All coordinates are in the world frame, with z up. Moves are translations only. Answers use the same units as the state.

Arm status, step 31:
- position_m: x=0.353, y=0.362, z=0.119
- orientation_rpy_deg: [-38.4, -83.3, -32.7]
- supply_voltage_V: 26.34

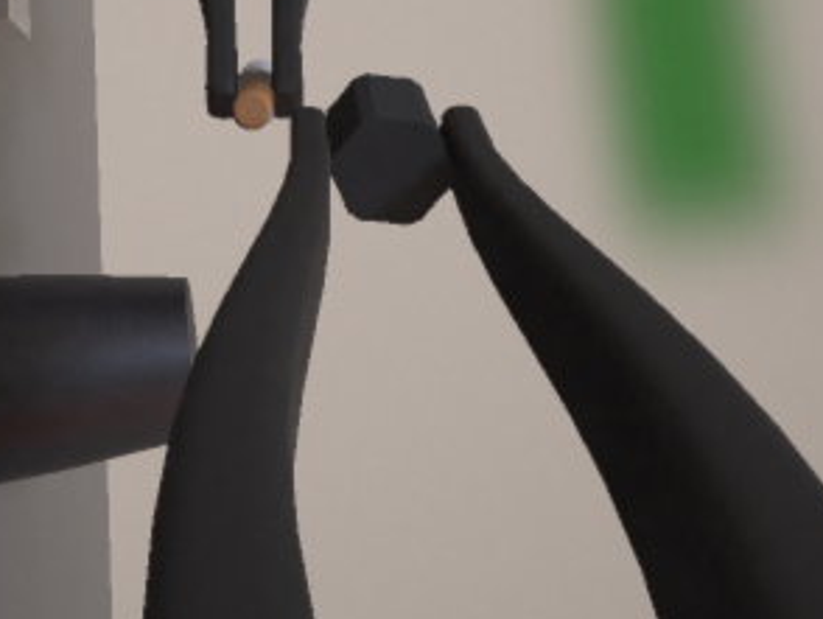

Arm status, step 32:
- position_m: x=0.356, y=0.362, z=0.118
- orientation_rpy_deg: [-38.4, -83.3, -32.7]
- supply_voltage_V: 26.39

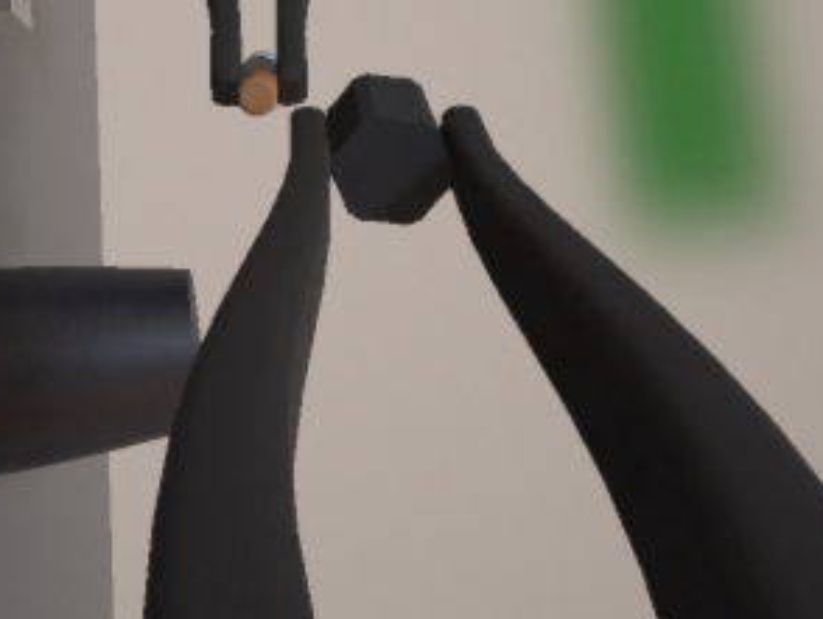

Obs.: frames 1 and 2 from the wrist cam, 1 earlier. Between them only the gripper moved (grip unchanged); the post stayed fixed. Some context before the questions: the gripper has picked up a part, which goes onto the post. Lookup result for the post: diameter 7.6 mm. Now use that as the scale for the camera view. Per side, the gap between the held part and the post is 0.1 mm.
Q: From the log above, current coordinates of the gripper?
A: x=0.356, y=0.362, z=0.118
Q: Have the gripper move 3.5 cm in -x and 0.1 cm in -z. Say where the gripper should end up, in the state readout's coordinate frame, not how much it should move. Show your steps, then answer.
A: Now at x=0.356, y=0.362, z=0.118
Move by x=-0.035, y=0.000, z=-0.001
x: 0.356 - 0.035 = 0.321
y: 0.362 + 0.000 = 0.362
z: 0.118 - 0.001 = 0.117
Answer: x=0.321, y=0.362, z=0.117
